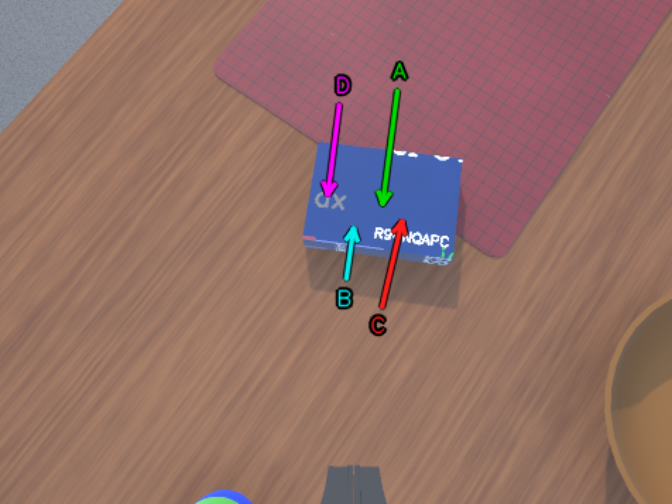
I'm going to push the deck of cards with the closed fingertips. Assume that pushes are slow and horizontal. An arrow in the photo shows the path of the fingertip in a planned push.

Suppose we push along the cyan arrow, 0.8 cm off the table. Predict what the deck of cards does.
It slides, and turns clockwise by about 10° (seen from above).
